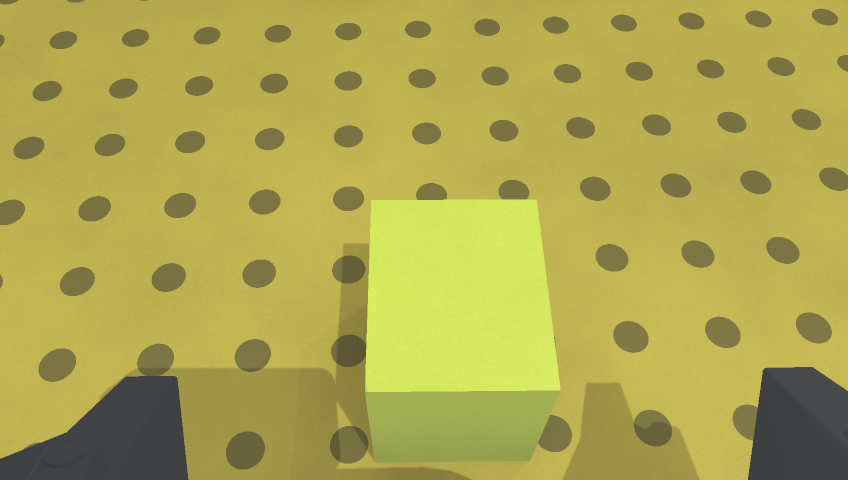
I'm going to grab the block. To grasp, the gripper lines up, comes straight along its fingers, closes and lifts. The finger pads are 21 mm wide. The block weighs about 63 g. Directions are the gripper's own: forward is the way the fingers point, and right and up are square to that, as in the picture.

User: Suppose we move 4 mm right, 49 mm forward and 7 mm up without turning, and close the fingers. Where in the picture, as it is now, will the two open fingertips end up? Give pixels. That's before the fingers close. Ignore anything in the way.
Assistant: (264, 292) and (679, 287)

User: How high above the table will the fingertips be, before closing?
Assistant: 28 mm

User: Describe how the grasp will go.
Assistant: It's held firmly, and lifts cleanly.

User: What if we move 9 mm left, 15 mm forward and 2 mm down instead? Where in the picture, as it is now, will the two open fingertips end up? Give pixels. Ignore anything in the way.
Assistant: (159, 401) and (670, 393)
